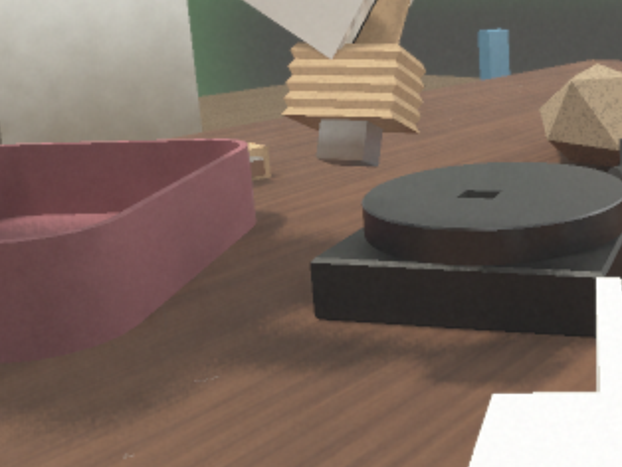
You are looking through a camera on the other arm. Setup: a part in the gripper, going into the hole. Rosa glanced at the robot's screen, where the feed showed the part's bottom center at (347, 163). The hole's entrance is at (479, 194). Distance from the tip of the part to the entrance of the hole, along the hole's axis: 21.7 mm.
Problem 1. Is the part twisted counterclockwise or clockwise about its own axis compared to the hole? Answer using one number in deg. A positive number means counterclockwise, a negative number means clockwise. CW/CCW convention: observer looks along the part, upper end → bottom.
+0.4
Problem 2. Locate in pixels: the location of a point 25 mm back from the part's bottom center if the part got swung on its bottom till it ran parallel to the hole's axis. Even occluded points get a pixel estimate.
(337, 33)
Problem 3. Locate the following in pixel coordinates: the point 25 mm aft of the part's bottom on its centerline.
(362, 40)
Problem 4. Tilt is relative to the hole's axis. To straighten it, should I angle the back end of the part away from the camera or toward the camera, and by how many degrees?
Toward the camera, 21.4 degrees
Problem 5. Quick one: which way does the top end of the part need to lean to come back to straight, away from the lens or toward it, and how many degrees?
Toward the lens, 21.4°
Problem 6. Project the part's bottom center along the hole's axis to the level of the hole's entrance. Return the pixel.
(356, 268)
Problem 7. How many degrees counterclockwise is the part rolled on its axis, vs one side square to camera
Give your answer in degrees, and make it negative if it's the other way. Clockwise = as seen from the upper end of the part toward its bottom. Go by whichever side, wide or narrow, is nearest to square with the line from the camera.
-27.4
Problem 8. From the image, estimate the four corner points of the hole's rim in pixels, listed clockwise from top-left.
(456, 197), (466, 190), (501, 191), (493, 198)
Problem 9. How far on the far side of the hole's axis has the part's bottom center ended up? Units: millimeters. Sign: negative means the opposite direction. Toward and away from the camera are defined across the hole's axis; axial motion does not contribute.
-52.3
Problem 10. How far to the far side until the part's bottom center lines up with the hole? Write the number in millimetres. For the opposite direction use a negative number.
+52.3
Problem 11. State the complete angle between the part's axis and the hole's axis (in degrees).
23.2°
